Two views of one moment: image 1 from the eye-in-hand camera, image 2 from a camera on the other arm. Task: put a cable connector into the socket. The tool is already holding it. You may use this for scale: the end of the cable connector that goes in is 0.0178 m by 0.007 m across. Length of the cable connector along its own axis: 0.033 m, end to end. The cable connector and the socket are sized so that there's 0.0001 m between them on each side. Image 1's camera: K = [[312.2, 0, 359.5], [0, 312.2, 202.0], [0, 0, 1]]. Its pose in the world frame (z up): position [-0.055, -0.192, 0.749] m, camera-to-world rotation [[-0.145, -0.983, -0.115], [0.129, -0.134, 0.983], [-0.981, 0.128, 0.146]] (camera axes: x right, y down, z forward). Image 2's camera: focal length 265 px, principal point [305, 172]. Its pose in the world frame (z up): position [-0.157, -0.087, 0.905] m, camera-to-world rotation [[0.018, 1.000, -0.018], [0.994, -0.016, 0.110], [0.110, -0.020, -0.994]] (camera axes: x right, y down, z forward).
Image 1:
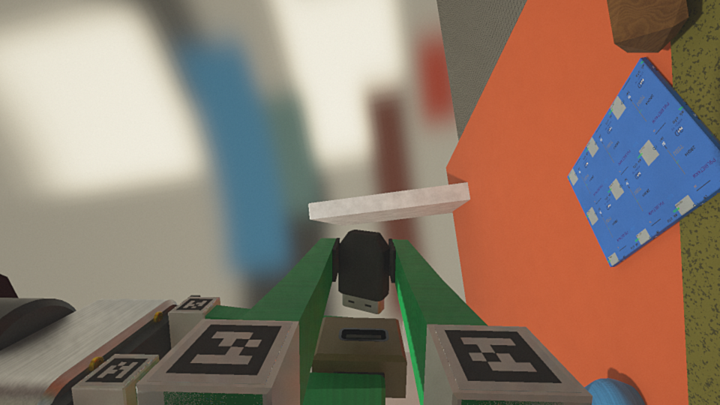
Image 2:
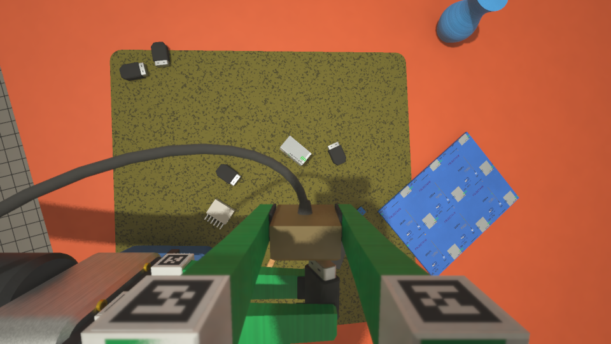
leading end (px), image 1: [363, 306]
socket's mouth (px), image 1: [363, 334]
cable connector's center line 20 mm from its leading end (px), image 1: [363, 262]
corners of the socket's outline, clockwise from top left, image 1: [342, 329], [385, 330], [386, 340], [340, 339]
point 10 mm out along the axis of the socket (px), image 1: [364, 311]
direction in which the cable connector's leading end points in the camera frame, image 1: [-0.01, 0.99, 0.14]
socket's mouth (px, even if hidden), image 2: [305, 244]
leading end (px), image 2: [321, 259]
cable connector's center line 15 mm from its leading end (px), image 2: [321, 287]
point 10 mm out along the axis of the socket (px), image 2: [305, 263]
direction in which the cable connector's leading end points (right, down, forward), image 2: [0.00, -0.99, -0.14]
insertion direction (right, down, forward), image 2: [0.00, -0.99, -0.14]
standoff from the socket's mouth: 0.0078 m
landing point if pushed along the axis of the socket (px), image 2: [321, 244]
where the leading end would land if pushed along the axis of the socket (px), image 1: [362, 323]

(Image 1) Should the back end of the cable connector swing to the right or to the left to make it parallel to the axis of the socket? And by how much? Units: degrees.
0 degrees

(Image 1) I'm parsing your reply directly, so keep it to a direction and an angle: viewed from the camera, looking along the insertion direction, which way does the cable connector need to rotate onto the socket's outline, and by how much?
counterclockwise 25°

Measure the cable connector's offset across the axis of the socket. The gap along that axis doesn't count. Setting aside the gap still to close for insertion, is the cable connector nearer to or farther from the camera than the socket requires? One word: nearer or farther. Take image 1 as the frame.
farther

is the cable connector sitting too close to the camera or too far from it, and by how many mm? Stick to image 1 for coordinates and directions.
too far from the camera, 8.3 mm

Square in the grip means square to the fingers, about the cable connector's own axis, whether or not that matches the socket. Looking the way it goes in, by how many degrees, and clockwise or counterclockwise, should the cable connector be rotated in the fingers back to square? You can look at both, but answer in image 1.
It should be rotated 25° counterclockwise back to square.

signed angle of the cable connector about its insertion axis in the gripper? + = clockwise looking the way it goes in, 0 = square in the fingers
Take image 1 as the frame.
+25°
